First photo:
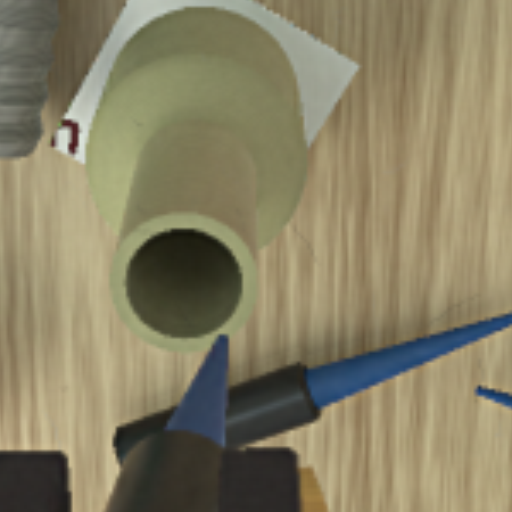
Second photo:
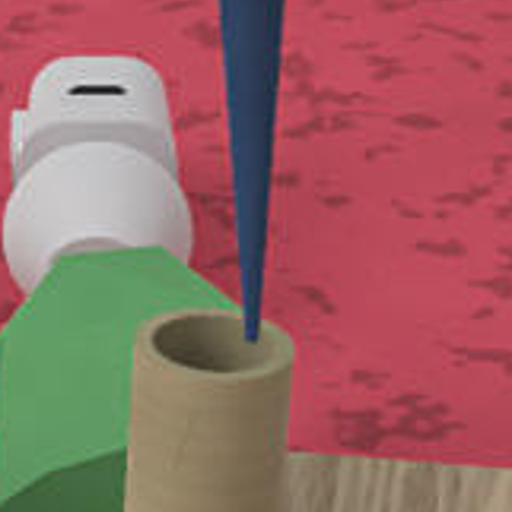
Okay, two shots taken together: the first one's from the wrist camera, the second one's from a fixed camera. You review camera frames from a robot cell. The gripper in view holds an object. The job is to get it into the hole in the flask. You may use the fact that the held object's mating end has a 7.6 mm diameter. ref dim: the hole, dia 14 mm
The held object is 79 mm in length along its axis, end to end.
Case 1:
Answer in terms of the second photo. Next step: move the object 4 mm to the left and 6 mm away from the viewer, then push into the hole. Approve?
Not yet. Swing the object's rear end 4° to the right and 5° toward the viewer, pivoting on its tip. Then make that move, and push it straight in.
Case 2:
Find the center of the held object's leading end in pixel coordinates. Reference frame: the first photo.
[222, 340]
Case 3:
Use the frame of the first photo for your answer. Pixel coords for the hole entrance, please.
[183, 284]
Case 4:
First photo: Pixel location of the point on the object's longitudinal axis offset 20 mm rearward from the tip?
[205, 399]
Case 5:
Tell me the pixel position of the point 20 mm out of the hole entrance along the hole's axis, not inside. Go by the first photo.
[177, 350]
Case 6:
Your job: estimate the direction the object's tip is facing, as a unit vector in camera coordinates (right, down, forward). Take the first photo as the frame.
[0.08, -0.36, 0.93]
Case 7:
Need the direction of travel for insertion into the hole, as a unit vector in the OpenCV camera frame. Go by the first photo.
[0.00, -0.43, 0.90]
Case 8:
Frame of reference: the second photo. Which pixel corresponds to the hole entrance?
[214, 343]
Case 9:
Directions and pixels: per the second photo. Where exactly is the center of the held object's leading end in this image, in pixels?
[252, 340]
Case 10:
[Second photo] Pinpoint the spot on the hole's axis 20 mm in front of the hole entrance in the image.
[226, 178]
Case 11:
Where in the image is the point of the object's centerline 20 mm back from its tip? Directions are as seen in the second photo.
[251, 165]
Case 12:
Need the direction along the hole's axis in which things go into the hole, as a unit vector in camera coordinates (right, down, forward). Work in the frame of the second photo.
[-0.04, 0.95, 0.31]
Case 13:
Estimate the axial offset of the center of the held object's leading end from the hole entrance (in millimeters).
4
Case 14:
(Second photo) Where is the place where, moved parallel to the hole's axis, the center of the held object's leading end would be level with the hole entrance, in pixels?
[249, 371]
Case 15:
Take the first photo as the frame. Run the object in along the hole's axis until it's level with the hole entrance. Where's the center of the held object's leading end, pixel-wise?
[223, 328]
